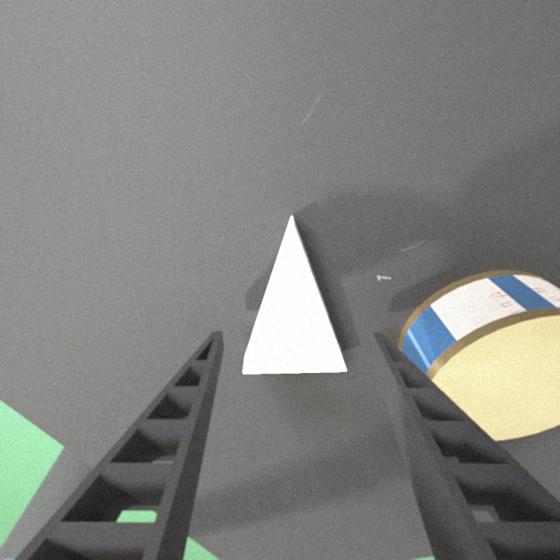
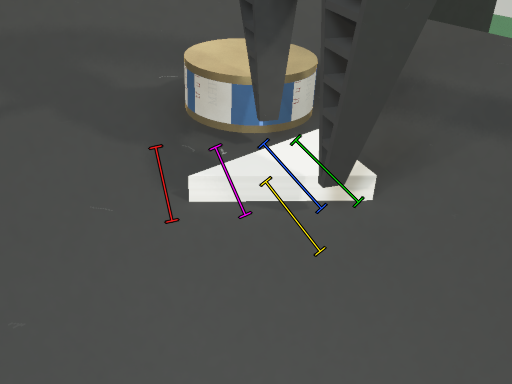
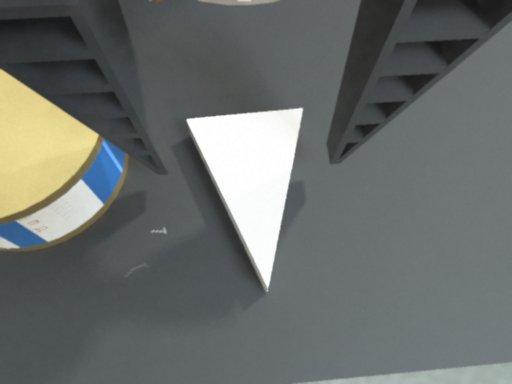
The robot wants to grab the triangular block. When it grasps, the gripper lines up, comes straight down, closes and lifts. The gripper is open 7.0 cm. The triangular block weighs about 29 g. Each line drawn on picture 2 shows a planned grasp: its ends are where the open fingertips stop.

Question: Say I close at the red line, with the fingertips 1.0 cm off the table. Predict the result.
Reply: The fingers miss it, and close on air.
